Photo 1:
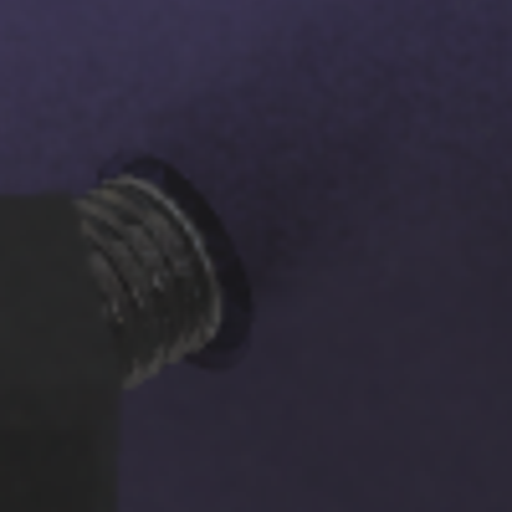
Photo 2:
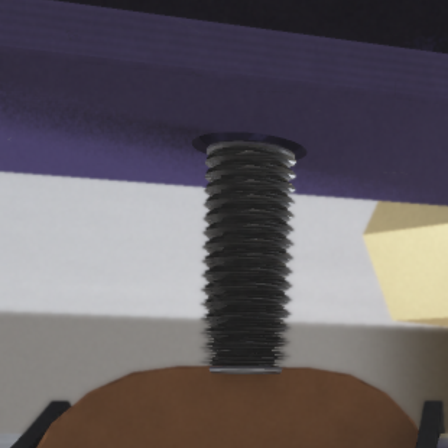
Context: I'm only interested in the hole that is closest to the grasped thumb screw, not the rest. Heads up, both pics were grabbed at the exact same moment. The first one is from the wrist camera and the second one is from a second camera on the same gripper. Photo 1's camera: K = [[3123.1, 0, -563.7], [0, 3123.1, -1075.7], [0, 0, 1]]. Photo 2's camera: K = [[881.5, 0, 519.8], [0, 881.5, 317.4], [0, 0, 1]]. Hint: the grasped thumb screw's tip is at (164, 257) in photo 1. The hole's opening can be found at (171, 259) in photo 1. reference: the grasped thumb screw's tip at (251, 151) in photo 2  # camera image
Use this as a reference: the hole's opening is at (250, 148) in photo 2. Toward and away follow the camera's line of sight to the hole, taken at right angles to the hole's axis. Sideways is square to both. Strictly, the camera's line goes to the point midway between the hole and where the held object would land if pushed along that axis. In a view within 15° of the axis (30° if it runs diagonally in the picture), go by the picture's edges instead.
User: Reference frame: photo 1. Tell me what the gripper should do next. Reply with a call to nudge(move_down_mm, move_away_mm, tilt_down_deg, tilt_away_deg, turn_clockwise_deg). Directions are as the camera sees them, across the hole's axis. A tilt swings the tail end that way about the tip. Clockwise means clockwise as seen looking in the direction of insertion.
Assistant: nudge(0.2, -0.2, 0, 0, 0)
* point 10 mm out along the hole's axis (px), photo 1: (5, 354)
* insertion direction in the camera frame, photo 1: [0.84, -0.20, 0.50]
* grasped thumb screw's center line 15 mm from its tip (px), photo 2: (246, 315)
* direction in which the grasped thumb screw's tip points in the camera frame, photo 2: [0.00, -1.00, 0.09]
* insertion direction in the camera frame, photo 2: [0.00, -1.00, 0.09]
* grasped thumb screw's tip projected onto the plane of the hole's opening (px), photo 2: (251, 149)
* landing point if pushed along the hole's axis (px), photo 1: (166, 256)
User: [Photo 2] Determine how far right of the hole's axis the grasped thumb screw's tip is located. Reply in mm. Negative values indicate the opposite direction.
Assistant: 0
